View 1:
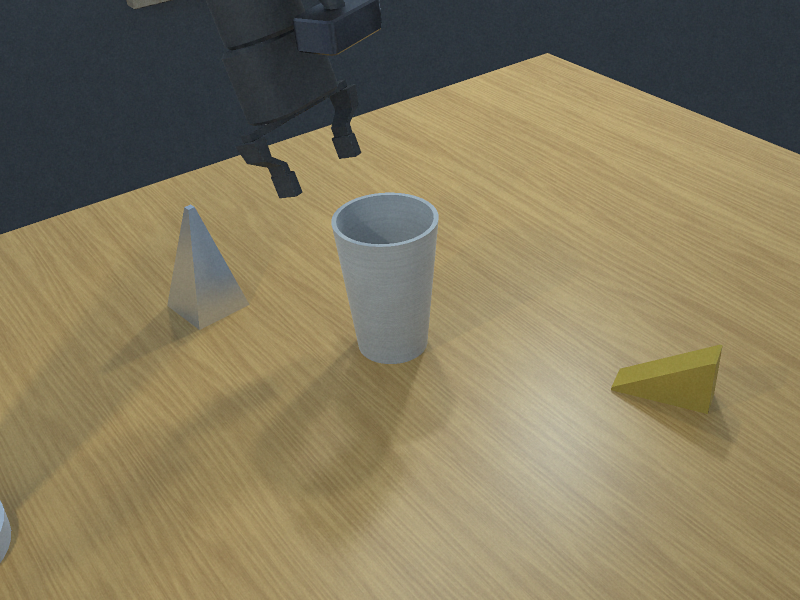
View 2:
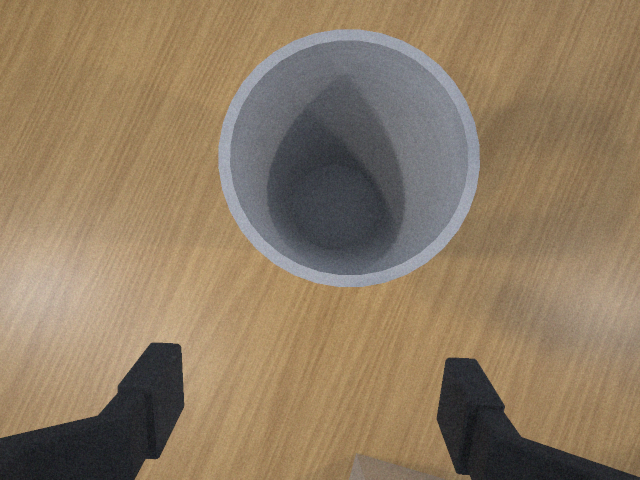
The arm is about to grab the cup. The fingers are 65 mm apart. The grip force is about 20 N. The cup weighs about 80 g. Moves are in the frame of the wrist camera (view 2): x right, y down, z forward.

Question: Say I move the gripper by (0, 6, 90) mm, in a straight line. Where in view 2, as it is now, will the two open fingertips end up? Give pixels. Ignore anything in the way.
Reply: (245, 325) and (383, 332)

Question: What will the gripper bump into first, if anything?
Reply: Nothing
